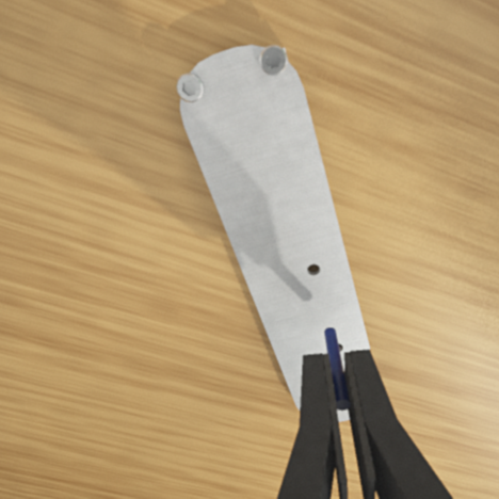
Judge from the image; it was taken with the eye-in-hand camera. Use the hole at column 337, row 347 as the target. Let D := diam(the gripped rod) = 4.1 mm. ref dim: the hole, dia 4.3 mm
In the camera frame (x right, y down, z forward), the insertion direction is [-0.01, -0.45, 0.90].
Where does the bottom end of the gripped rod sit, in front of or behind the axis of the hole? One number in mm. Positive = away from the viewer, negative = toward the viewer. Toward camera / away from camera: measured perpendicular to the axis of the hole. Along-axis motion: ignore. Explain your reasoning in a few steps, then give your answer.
Leading end at (330,332), hole at (337,347)
Gap along the axis ≈ 7.4 mm
Pushed straight in, it lands at (327,318)
Its miss has a component of 31.1 px toward the viewer
Scale that way ≈ 2.25 px/mm
Offset = 31.1 / 2.25 = 13.8 mm
Final answer: -13.8
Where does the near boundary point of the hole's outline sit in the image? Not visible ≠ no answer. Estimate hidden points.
(336,343)
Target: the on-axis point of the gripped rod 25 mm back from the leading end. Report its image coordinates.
(340,393)
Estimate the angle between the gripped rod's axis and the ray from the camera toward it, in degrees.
40 degrees
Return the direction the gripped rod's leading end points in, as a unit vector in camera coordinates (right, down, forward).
[-0.01, -0.45, 0.90]
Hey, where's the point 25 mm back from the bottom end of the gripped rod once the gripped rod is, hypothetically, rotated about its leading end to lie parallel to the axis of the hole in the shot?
(340,393)
